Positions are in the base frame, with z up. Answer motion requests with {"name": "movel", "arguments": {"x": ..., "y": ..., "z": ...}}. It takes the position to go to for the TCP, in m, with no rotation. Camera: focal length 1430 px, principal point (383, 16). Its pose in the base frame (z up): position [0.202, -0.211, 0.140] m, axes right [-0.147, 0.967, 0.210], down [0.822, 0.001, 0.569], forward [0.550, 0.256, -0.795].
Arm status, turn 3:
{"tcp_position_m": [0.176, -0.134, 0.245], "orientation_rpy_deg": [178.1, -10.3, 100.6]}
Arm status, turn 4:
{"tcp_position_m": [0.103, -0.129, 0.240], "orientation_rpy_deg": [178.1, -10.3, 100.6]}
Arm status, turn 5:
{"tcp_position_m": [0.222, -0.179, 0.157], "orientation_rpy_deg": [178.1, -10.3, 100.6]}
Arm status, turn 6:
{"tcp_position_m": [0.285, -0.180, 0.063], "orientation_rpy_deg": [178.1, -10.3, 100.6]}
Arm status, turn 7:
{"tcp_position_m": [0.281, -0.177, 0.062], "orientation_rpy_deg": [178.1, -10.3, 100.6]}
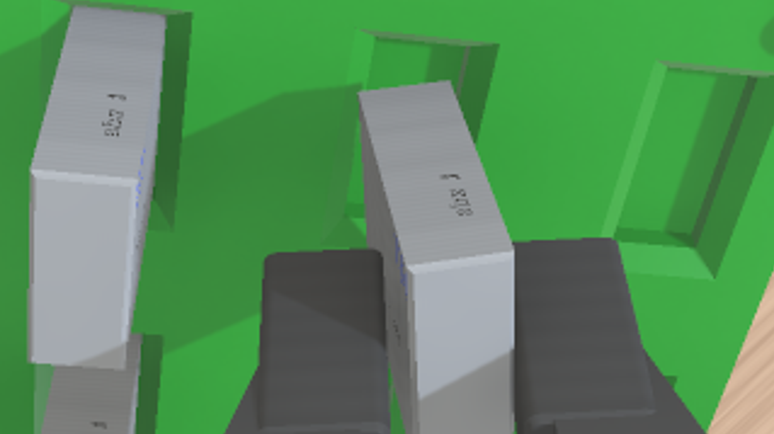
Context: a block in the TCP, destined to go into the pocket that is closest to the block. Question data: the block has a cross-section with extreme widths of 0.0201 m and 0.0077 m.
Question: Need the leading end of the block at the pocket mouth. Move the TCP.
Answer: {"name": "movel", "arguments": {"x": 0.281, "y": -0.176, "z": 0.058}}
